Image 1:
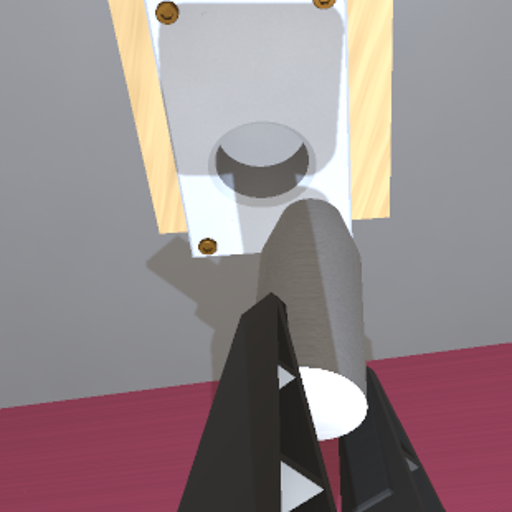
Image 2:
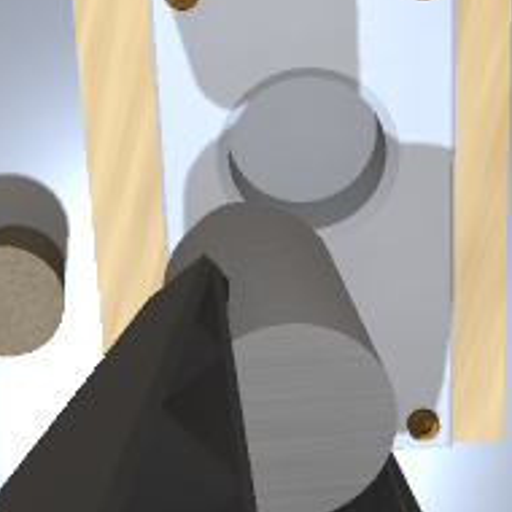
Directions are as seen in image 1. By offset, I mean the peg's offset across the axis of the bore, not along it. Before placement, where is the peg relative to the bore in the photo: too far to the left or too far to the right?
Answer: It's too far to the right.
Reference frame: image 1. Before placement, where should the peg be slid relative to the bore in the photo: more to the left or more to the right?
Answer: It should be slid more to the left.
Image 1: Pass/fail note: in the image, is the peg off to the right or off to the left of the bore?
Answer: Off to the right
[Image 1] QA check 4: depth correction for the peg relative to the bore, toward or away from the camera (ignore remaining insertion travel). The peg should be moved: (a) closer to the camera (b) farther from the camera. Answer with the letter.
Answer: b
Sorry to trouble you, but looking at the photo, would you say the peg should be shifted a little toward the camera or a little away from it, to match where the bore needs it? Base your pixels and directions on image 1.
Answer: away
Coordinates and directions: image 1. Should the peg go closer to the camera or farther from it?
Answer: Farther
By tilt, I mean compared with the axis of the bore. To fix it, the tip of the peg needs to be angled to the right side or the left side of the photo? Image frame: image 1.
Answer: It needs to be angled to the left side.
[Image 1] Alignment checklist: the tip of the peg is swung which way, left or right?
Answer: right
